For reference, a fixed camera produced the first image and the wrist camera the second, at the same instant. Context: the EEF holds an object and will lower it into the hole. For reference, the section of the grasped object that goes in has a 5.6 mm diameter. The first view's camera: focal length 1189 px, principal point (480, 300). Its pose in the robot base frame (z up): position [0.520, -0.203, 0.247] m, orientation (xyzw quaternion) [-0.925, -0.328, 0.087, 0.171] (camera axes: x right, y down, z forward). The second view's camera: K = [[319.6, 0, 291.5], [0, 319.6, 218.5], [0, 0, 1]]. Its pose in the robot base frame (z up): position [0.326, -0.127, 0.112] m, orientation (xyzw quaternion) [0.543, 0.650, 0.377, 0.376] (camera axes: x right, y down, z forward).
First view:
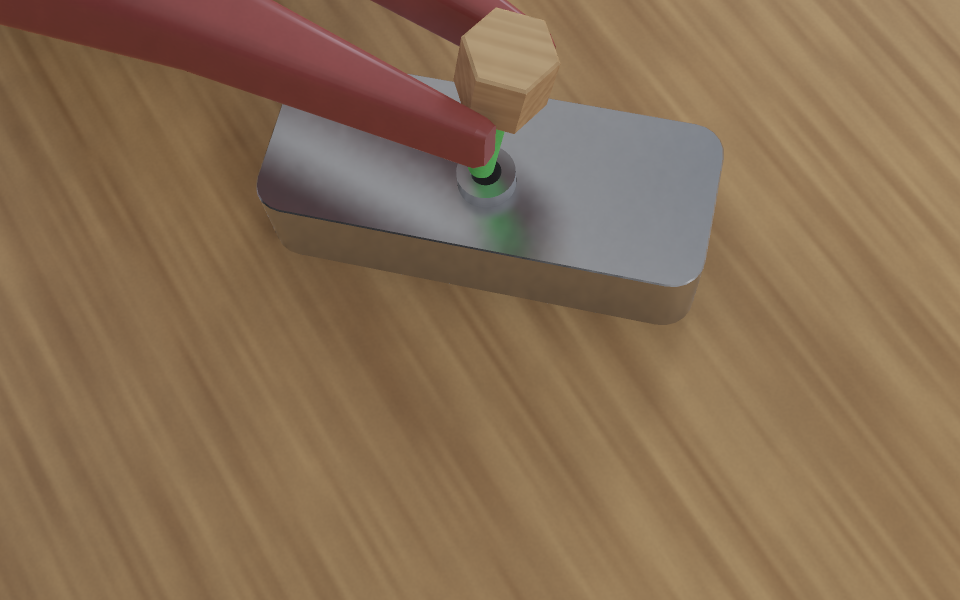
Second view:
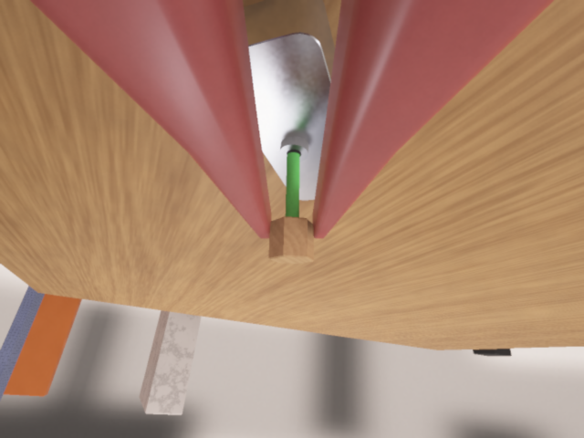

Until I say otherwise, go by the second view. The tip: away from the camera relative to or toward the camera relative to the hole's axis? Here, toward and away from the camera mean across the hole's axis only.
toward

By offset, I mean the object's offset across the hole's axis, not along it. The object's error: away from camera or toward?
Toward the camera.

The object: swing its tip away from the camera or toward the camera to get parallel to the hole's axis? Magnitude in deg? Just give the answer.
9 deg away

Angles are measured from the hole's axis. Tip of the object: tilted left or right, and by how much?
Left by 4°

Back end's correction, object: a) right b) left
b
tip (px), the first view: (481, 165)
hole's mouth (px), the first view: (485, 171)
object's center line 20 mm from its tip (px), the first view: (493, 119)
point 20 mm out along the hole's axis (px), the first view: (481, 122)
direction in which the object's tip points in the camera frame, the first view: [-0.12, 0.34, 0.93]
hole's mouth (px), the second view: (293, 153)
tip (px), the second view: (293, 155)
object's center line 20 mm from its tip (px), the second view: (292, 199)
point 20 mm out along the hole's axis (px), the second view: (290, 193)
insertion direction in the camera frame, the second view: [0.08, -0.90, 0.43]
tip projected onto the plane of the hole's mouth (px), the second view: (293, 152)
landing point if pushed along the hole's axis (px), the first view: (481, 169)

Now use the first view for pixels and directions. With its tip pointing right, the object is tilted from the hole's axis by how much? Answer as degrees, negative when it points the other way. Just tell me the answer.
-9

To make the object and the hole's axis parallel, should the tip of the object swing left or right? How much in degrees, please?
9 deg right
